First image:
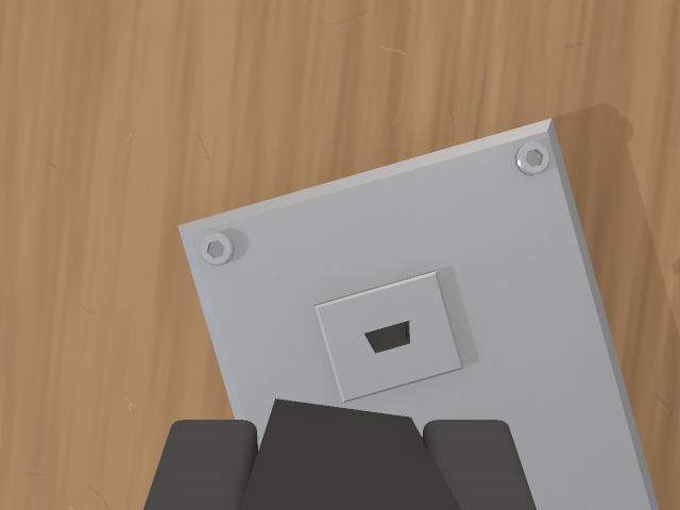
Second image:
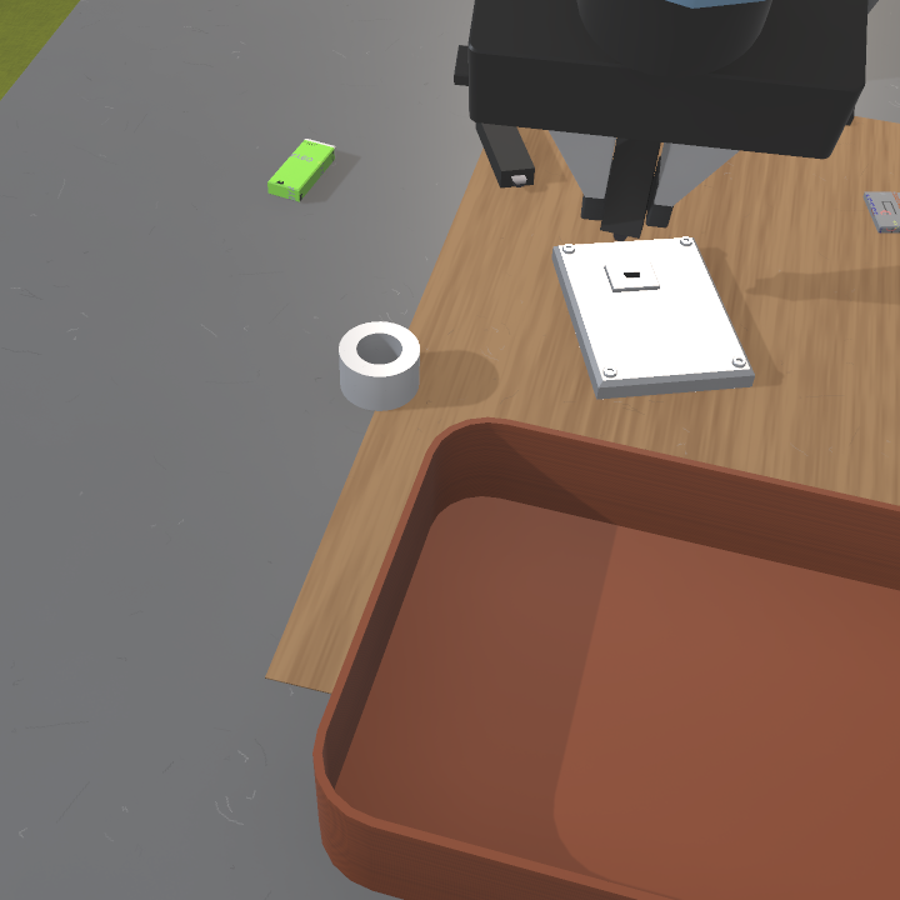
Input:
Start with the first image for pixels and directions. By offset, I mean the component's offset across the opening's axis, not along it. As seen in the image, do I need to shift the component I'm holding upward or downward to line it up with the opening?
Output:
upward
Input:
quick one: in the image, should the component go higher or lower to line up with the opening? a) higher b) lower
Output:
a
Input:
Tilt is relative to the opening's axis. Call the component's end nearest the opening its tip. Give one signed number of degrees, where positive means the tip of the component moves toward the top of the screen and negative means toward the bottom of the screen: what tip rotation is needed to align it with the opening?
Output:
2.0
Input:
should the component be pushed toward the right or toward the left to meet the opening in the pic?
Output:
toward the right
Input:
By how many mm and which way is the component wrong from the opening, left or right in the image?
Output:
8.4 mm left
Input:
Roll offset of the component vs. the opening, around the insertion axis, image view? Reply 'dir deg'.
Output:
cw 24.2
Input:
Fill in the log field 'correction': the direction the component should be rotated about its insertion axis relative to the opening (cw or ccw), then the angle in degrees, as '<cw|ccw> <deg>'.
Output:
ccw 24.2
